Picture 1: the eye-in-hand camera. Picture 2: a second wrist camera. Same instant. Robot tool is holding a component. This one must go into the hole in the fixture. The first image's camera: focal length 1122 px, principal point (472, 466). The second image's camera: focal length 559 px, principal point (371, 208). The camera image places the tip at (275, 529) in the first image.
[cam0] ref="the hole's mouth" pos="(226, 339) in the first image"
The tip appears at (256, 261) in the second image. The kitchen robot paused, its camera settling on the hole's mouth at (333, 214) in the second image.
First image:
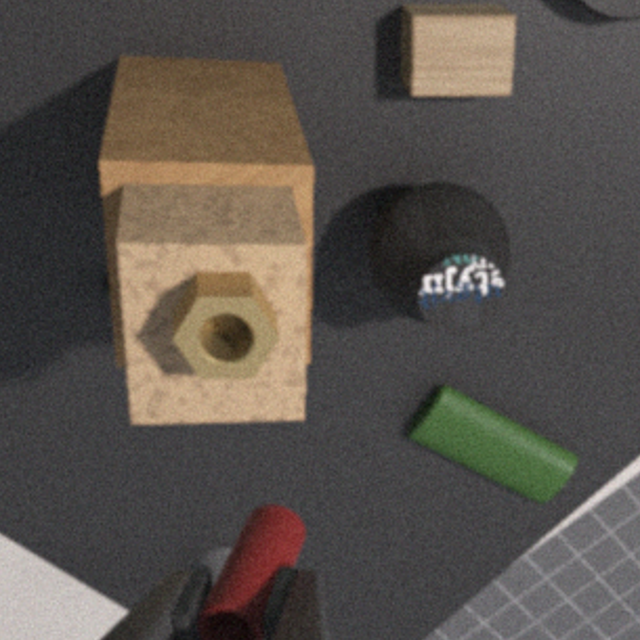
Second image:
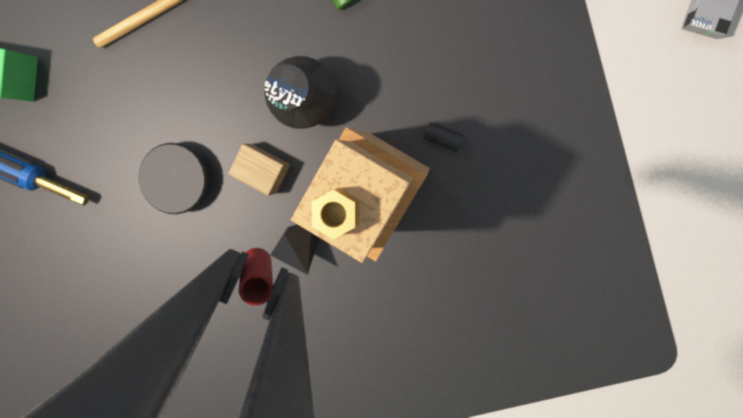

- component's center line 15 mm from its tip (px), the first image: (246, 595)
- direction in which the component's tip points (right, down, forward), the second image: [-0.19, -0.23, 0.95]
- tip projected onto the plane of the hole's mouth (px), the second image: (315, 225)
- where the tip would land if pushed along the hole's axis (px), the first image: (247, 303)
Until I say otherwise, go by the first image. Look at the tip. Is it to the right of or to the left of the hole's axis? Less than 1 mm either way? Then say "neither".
right
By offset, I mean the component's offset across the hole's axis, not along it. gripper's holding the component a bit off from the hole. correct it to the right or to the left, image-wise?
to the left
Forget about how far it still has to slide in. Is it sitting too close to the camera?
Yes
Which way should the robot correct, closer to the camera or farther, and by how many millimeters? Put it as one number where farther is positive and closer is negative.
+7.8 mm
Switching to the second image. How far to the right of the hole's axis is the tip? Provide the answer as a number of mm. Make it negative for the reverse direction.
-7.9
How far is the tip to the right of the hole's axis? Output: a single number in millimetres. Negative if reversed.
-7.9
